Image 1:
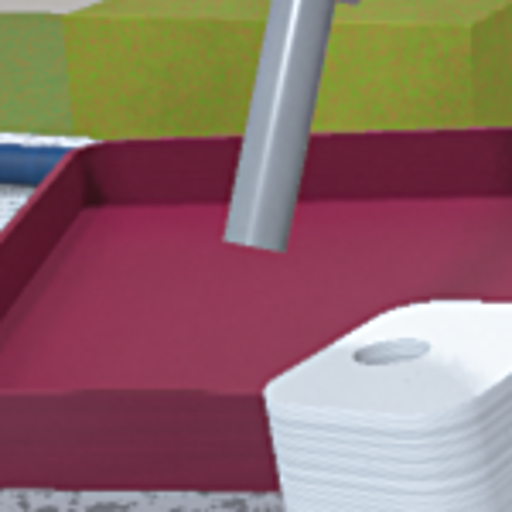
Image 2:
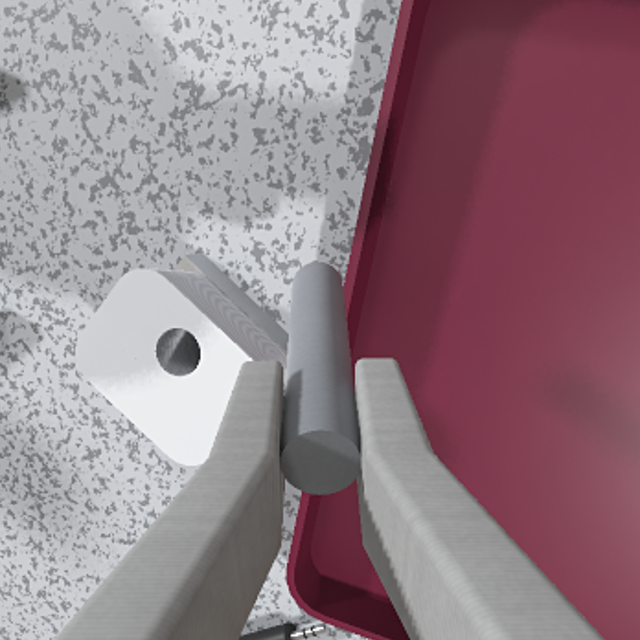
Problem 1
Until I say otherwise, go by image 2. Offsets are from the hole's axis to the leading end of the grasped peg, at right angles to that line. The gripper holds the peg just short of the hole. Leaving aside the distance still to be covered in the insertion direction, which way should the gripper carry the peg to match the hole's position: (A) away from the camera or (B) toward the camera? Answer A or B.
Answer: A

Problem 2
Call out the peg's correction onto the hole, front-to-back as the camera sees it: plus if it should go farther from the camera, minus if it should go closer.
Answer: +38.6 mm

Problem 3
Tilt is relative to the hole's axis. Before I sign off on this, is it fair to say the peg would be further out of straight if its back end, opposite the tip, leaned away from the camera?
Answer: No

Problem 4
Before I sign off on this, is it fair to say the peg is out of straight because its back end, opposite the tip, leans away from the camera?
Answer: No

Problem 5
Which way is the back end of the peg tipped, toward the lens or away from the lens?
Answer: Toward the lens

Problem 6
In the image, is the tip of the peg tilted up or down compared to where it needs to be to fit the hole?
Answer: up

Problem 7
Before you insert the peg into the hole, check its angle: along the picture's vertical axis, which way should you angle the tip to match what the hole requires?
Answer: Down

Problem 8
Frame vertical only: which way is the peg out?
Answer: Toward the top

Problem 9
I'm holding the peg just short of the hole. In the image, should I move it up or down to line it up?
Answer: down

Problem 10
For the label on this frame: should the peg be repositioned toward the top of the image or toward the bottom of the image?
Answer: Bottom
